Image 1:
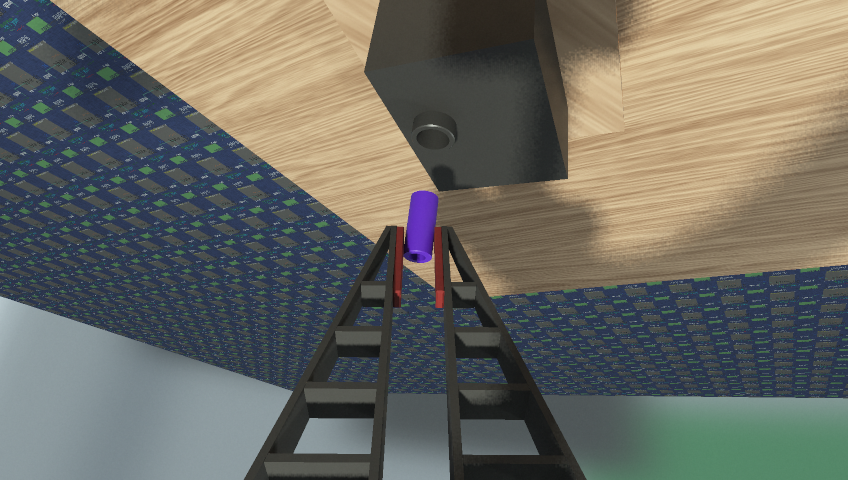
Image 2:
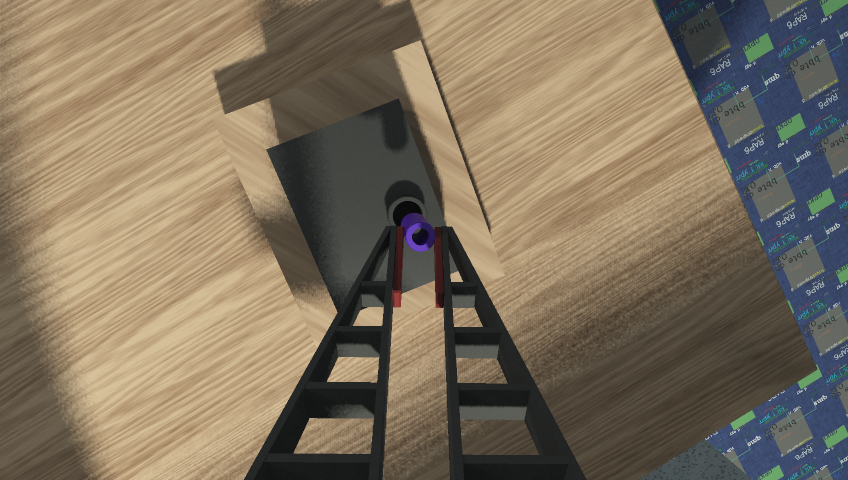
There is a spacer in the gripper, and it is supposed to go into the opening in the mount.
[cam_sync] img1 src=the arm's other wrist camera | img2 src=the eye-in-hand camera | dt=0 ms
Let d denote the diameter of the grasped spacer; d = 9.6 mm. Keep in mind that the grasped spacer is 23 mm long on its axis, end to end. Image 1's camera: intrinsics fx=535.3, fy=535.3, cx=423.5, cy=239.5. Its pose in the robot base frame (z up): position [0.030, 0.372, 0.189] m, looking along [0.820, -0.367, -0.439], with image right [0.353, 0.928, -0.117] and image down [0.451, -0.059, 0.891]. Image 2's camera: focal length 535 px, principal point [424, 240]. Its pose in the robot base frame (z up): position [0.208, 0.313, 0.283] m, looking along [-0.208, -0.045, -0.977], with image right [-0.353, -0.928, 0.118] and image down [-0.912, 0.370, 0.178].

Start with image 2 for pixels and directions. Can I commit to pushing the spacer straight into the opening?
Yes. It's lined up and straight, so push it straight in.

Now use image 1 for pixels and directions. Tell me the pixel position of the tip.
[424, 197]

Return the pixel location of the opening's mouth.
[432, 139]

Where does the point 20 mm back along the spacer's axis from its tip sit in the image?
[418, 250]

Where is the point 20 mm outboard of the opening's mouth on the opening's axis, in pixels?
[426, 186]

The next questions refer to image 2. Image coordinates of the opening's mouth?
[407, 215]

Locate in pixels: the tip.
[414, 226]

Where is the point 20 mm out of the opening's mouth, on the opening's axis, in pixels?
[412, 223]

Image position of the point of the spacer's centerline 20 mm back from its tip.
[419, 235]

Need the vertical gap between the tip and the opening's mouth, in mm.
25.0 mm

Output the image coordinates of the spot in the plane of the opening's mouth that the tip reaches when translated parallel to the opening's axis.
[407, 216]

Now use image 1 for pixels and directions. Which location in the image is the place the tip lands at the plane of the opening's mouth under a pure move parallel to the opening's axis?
[432, 139]

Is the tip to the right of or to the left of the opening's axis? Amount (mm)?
0.0 mm
